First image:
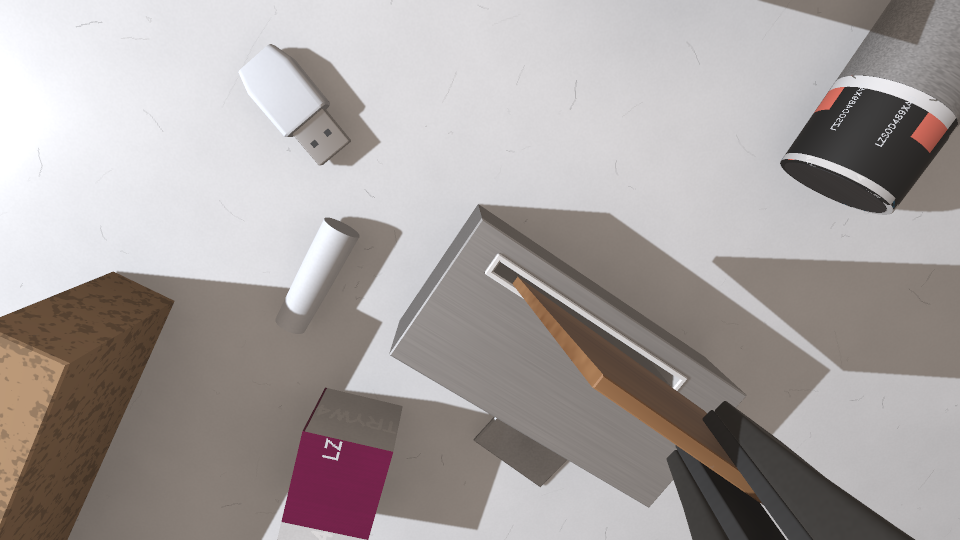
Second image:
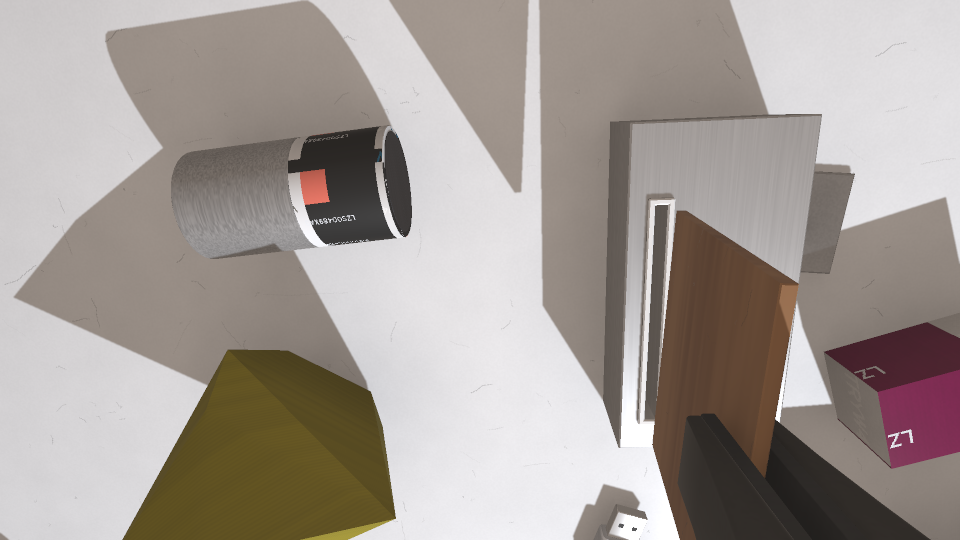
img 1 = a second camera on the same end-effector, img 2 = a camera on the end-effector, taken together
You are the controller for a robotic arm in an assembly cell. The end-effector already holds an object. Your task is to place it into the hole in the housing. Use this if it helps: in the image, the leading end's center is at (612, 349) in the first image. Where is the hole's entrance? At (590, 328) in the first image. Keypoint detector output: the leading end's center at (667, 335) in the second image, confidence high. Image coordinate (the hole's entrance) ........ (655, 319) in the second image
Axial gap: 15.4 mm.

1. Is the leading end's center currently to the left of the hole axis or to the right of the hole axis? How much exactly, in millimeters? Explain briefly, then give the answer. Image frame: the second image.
Leading end at (667, 335), hole at (655, 319)
Gap along the axis ≈ 15.4 mm
Pushed straight in, it lands at (652, 313)
Its miss has a component of 3.9 px left
Scale that way ≈ 3.56 px/mm
Offset = 3.9 / 3.56 = 1.1 mm
Answer: left, 1.1 mm
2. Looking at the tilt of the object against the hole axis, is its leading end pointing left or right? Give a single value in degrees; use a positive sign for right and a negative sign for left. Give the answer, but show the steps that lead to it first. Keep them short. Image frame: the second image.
Leading end at (667, 335)
30 mm back along its center line: (696, 390)
If it were straight, that would be at (710, 393)
The difference has a component of 13.6 px left
At about 5.03 px/mm, that's 13.6 / 5.03 = 2.7 mm
Its rear end leans asin(2.7 / 30) = 5° that way, so its leading end points right
Answer: 5
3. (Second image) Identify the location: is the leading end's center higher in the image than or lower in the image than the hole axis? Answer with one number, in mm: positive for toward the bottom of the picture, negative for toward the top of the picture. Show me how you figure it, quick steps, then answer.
Leading end at (667, 335), hole at (655, 319)
Gap along the axis ≈ 15.4 mm
Pushed straight in, it lands at (652, 313)
Its miss has a component of 5.6 px toward the top of the picture
Scale that way ≈ 3.29 px/mm
Offset = 5.6 / 3.29 = 1.7 mm
Answer: -1.7
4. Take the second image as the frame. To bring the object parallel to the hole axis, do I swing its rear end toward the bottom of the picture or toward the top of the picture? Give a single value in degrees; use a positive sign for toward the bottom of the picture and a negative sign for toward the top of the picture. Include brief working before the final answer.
Leading end at (667, 335)
30 mm back along its center line: (696, 390)
If it were straight, that would be at (710, 393)
The difference has a component of 2.5 px toward the top of the picture
At about 4.45 px/mm, that's 2.5 / 4.45 = 0.6 mm
Its rear end leans asin(0.6 / 30) = 1° that way, so its leading end points toward the bottom of the picture
Answer: 1
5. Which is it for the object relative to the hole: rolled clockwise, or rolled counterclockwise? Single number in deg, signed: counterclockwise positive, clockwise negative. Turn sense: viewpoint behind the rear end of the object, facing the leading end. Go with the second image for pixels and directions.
-3
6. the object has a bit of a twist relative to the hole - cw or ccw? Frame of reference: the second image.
cw
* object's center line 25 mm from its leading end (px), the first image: (653, 389)
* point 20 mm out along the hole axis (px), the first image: (609, 356)
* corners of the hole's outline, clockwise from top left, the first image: (500, 262), (680, 380), (673, 388), (493, 272)
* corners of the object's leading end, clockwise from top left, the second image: (676, 212), (685, 212), (660, 443), (652, 442)
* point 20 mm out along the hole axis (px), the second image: (676, 348)
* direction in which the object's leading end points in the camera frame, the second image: [0.14, -0.27, 0.95]
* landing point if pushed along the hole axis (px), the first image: (597, 328)
